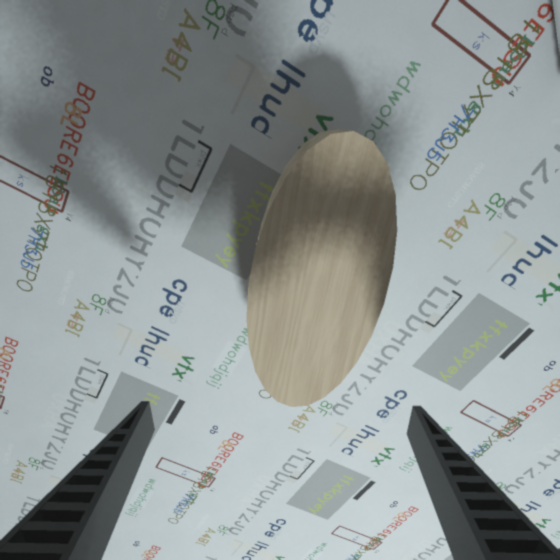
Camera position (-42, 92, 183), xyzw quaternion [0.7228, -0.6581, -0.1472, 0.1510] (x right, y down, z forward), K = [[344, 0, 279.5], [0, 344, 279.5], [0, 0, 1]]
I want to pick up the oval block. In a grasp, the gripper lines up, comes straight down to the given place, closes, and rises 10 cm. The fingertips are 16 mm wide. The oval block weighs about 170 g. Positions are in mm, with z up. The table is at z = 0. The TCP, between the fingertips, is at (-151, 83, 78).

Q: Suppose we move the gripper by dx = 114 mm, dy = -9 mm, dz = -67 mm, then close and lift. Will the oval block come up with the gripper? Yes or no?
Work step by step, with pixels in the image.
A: Open fingertips: (208, 114) and (442, 115)
Their height above the table: 11 mm
Way in: clear.
The fingers overlap it by 30 mm from their tips.
They meet a corner or a slope.
That's too steep for friction to hold.
Answer: No
